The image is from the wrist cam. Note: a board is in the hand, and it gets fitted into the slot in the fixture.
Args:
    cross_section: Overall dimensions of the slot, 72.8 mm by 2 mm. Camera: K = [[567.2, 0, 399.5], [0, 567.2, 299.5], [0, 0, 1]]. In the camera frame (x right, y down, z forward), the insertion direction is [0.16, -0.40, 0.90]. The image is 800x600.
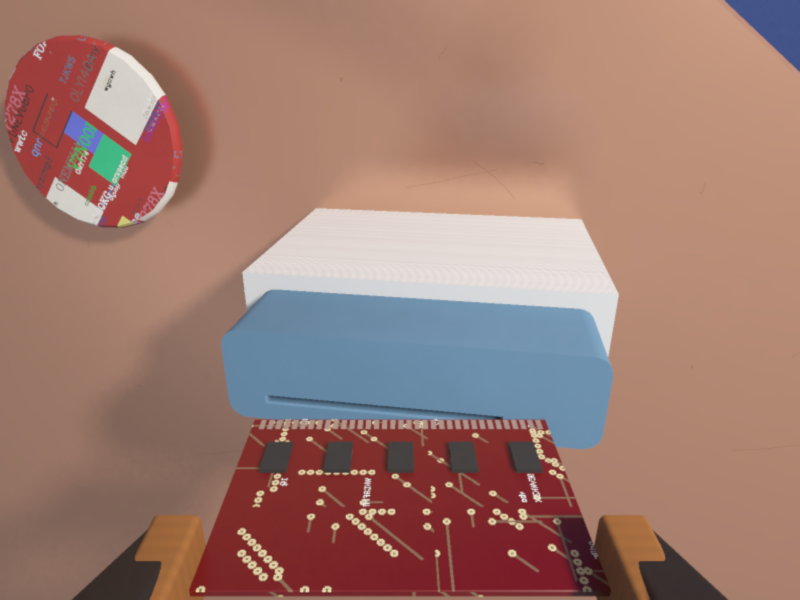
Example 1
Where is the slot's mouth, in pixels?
[380, 409]

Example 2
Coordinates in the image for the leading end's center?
[399, 421]

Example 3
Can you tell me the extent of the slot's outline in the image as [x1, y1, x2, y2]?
[270, 397, 497, 423]

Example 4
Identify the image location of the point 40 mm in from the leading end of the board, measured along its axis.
[399, 552]

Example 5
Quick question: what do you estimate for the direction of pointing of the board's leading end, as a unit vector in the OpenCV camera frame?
[0.00, -0.41, 0.91]

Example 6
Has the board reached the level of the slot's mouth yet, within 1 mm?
no

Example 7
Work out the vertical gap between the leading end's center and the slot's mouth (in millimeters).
27 mm

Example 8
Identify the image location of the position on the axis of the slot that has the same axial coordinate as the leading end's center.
[361, 468]

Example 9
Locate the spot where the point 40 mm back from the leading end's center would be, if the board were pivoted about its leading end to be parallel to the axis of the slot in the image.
[366, 548]

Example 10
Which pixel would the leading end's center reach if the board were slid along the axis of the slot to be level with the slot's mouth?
[414, 367]

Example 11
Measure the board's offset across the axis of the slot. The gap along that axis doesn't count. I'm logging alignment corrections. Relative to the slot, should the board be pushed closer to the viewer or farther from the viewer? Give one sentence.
It should be pushed farther from the viewer.

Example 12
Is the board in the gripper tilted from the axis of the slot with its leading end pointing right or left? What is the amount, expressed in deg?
left, 9 degrees
